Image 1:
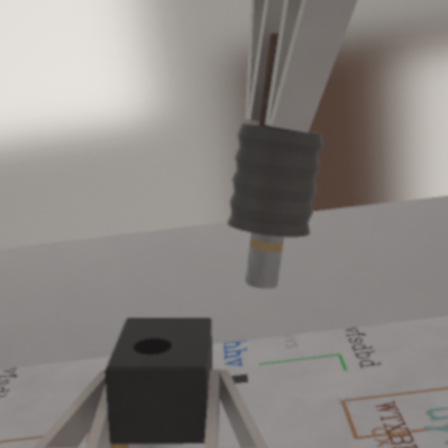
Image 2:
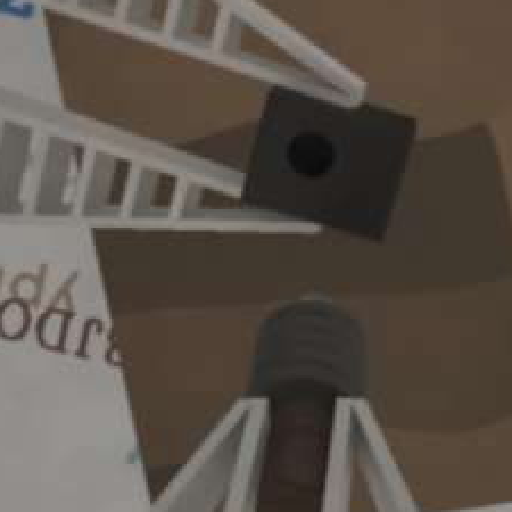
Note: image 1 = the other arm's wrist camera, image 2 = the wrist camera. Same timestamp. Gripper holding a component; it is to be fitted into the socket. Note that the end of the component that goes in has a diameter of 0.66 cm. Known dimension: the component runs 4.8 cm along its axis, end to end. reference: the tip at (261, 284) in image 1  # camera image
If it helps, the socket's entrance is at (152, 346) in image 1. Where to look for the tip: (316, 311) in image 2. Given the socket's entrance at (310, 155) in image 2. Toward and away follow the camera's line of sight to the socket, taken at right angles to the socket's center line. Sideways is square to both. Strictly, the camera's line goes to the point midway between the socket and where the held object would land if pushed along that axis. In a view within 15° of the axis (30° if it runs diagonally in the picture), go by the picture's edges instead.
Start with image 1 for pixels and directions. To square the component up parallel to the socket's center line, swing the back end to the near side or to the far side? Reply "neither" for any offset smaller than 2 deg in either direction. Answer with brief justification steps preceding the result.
Tip at (261, 284)
20 mm back along its center line: (274, 185)
If it were straight, that would be at (262, 186)
The difference has a component of 1.9 px to the far side
At about 1.16 px/mm, that's 1.9 / 1.16 = 1.6 mm
Its back end leans asin(1.6 / 20) = 5° that way, so its tip points to the near side
=> Near side
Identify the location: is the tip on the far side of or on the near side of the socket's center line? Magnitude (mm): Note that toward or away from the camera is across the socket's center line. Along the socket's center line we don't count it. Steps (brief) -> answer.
Image 1: tip at (261, 284), socket at (152, 346)
Image 2: tip at (316, 311), socket at (310, 155)
Let g be the gap along the axis, d the offset away from image 1's camera, and s the offset to the right in image 1
s ≈ 21.7 mm
In image 1 it looks 11.0 mm out along the axis: 0.91 g + 0.42 d - 0.04 s = 11.0
In image 2 it looks 12.2 mm across the axis (right is positive): 0.96 d + 0.27 s = 12.2
Solving: g = 10.0 mm, d = 6.6 mm
=> 6.6 mm to the far side
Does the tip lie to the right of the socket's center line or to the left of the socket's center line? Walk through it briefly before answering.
Tip at (261, 284), socket at (152, 346)
Gap along the axis ≈ 9.9 mm
Pushed straight in, it lands at (260, 329)
Its miss has a component of 108.6 px right
Scale that way ≈ 5.01 px/mm
Offset = 108.6 / 5.01 = 21.7 mm
=> Right
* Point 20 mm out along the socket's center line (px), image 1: (147, 247)
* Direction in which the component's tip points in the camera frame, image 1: [-0.12, 0.97, 0.23]
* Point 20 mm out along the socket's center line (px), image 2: (294, 185)
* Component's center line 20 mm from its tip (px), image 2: (307, 381)
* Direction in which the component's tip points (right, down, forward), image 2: [-0.04, -0.41, 0.91]
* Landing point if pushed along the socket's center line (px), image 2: (322, 290)
